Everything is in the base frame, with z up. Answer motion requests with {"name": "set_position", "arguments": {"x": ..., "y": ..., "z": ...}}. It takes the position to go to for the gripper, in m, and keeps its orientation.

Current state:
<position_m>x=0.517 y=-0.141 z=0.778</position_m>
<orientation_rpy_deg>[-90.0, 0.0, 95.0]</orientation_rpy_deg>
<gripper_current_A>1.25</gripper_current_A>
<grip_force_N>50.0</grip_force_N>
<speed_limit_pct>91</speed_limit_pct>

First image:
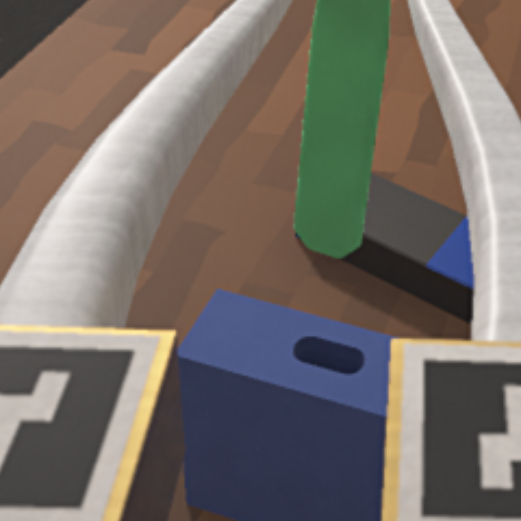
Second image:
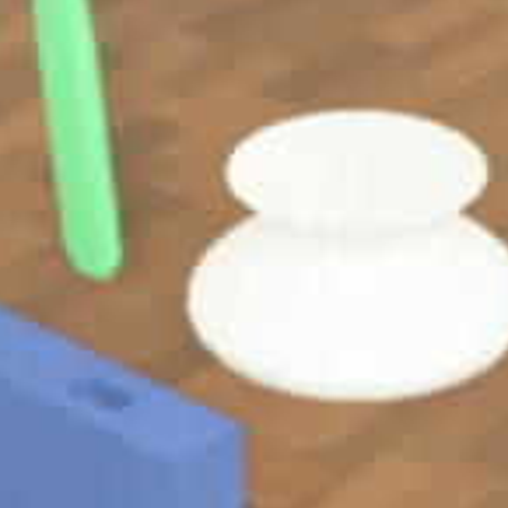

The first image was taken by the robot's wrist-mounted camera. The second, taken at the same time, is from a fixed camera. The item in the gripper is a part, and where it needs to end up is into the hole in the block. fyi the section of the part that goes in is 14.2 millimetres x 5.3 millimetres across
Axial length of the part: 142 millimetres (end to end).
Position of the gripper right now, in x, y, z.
x=0.517 y=-0.141 z=0.778
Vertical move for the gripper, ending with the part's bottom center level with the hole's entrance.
{"name": "set_position", "arguments": {"x": 0.517, "y": -0.141, "z": 0.748}}
